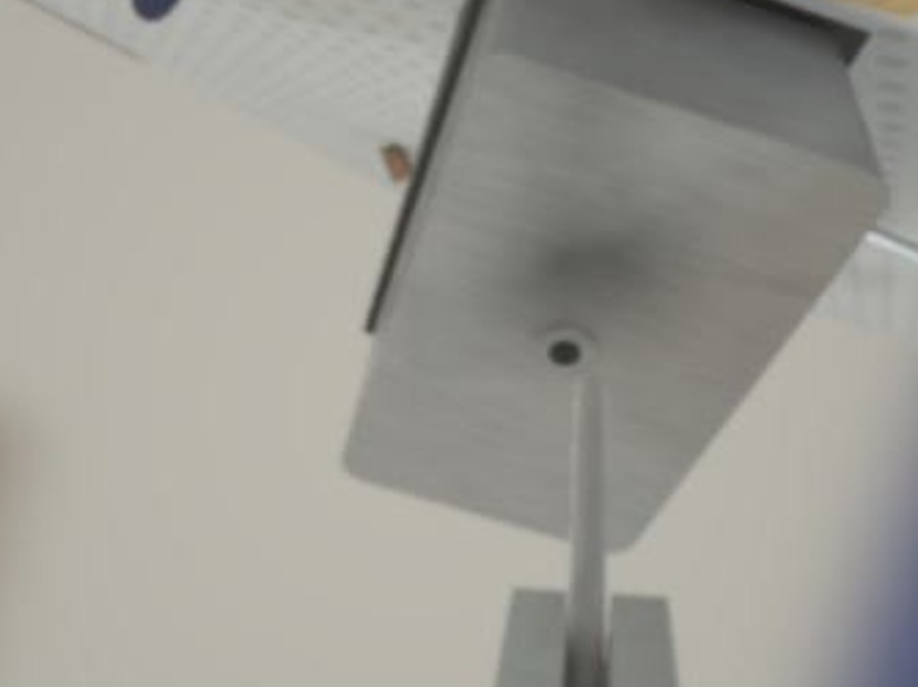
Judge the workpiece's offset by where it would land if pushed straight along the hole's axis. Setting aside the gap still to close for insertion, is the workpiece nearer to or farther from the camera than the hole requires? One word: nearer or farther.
nearer
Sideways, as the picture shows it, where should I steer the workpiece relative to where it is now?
Further left
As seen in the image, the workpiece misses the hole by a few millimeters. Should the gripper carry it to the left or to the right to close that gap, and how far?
To the left, 4.6 mm
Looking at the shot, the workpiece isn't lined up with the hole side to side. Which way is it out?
Right
